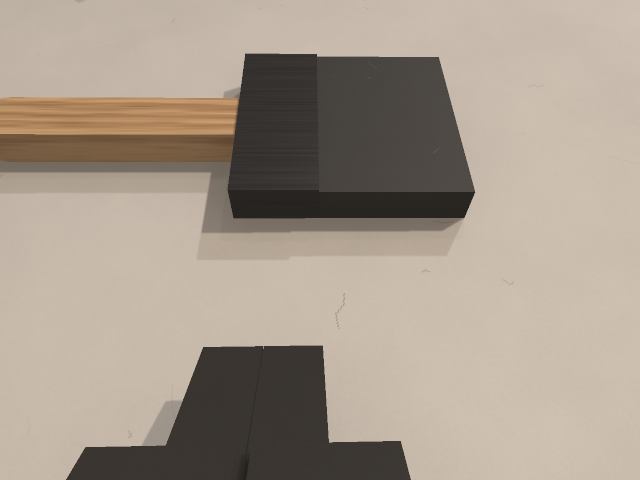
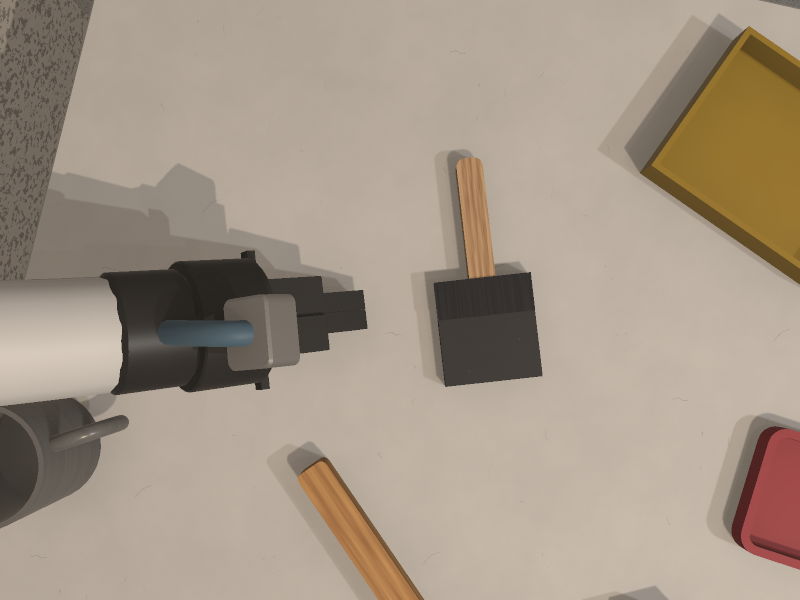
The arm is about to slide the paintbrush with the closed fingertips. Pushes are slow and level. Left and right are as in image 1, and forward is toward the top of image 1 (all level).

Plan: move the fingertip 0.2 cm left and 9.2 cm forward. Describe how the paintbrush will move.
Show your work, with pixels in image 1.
The push goes from (264, 378) to (276, 111).
In image 1, it goes mostly up.
The center of mass is at (274, 129). Projected to the push's height, it's at (274, 123).
The push's line passes through the center of mass.
Pushing up, through the center of mass, slides it with almost no turn.
Answer: It slides along with almost no turn.

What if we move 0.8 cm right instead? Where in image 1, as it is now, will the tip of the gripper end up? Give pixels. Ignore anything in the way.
(298, 378)

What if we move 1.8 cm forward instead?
(269, 308)

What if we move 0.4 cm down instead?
(266, 383)
